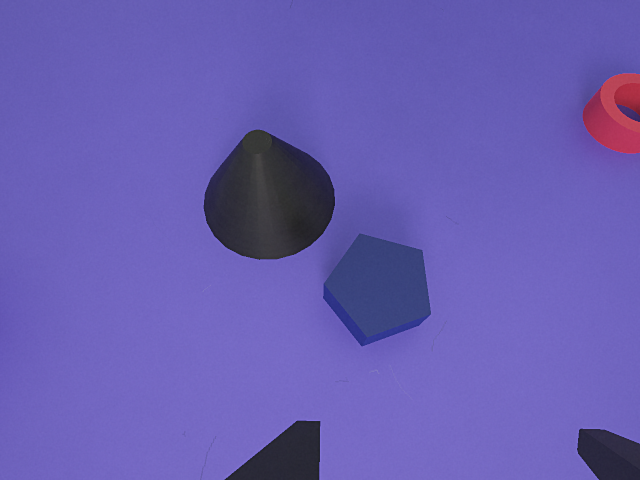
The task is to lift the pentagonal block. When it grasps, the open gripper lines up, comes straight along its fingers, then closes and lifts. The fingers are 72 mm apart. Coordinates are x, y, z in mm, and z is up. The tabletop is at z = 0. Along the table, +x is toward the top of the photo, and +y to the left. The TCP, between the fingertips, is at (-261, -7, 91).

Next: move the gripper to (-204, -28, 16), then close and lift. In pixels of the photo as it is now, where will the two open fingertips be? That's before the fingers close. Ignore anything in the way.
(361, 302) and (505, 306)

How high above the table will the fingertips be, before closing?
16 mm

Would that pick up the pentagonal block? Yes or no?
No

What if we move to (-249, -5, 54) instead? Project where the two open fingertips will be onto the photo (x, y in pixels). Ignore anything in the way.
(314, 394) and (507, 400)

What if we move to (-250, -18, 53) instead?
(350, 395) and (543, 401)

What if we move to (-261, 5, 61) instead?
(285, 430) and (494, 436)
